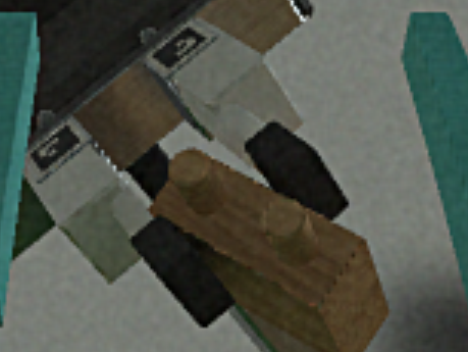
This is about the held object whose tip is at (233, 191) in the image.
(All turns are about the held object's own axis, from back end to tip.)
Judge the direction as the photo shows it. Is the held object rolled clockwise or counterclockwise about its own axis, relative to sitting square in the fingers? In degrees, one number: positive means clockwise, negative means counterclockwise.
-16.2
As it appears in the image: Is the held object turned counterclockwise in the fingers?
yes
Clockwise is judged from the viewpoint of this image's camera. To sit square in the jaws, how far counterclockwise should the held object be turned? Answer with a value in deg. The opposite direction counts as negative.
-16.2
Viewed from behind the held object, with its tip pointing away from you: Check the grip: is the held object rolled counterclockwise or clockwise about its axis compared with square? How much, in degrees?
clockwise, 16.2°
